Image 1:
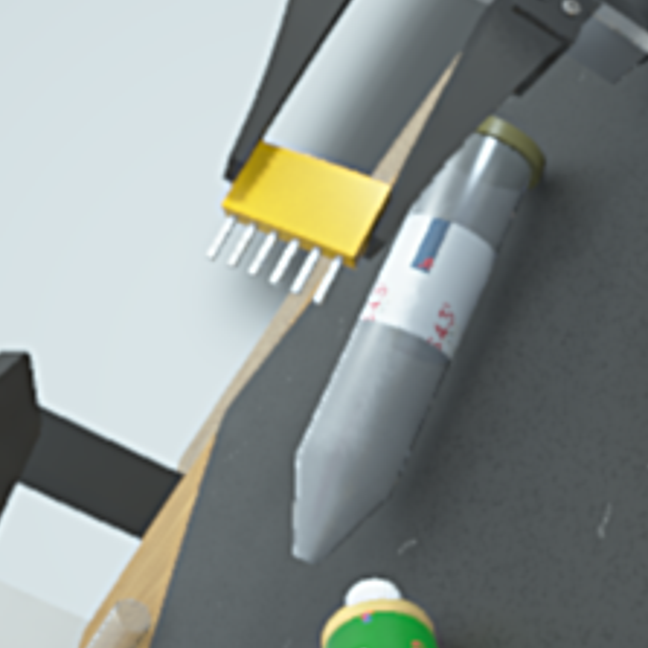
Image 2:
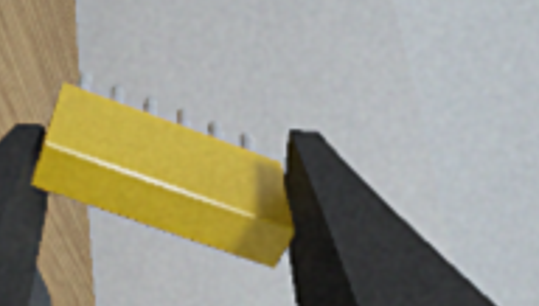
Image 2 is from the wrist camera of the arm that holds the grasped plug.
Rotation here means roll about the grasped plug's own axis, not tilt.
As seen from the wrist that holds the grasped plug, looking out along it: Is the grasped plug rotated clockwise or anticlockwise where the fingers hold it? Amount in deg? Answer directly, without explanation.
clockwise, 21 degrees

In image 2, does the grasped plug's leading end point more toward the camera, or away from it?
away

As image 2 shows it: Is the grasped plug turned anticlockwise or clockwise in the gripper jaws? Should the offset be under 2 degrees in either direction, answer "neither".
clockwise

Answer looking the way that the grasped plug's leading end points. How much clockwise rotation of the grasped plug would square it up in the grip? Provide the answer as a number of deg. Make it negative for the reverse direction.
-21
